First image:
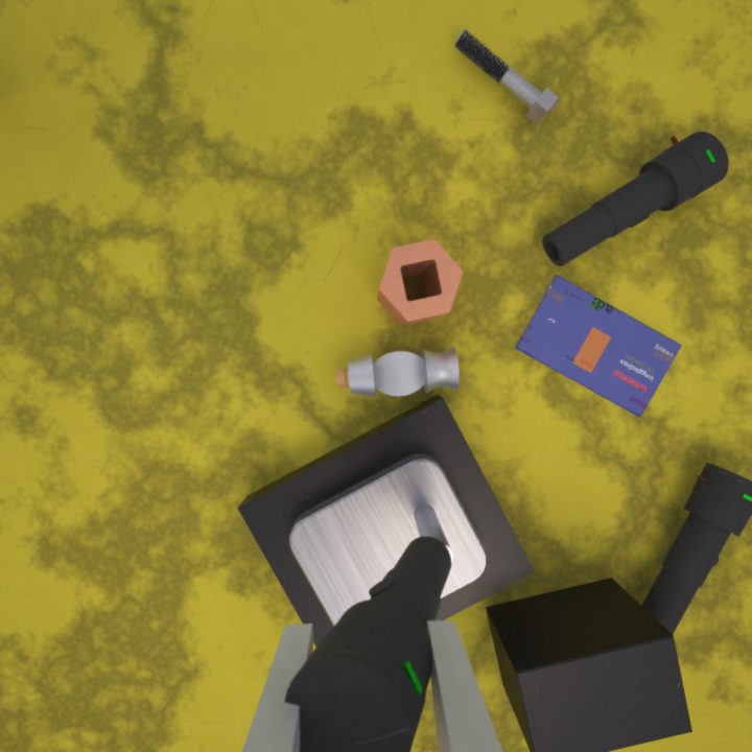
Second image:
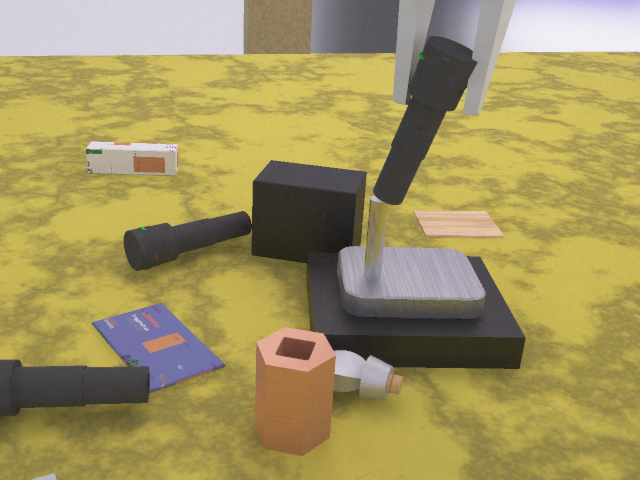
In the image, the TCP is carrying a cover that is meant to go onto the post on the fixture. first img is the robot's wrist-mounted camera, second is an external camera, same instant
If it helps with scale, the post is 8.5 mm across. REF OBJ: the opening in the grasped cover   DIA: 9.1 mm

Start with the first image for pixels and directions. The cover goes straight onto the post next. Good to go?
Not yet. Tilt the cover's back end 17° right and 7° to the far side, pivoting on its leading end. Move the cover 3.6 mm right and 1.4 mm to the far side. Then push it straight on.
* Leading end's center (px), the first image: (428, 559)
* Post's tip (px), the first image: (439, 556)
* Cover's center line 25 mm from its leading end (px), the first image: (409, 595)
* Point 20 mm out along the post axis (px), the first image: (450, 587)
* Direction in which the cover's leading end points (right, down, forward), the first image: [0.29, -0.03, 0.96]
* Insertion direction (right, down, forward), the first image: [-0.02, -0.06, 1.00]
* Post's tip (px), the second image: (379, 198)
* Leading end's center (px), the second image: (387, 196)
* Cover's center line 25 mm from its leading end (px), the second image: (408, 150)
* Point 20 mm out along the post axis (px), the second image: (383, 157)
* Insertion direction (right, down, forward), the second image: [-0.05, 0.91, 0.42]
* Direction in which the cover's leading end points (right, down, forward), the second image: [-0.32, 0.78, 0.53]
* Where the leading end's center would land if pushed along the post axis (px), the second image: (387, 200)
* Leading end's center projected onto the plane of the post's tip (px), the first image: (427, 556)
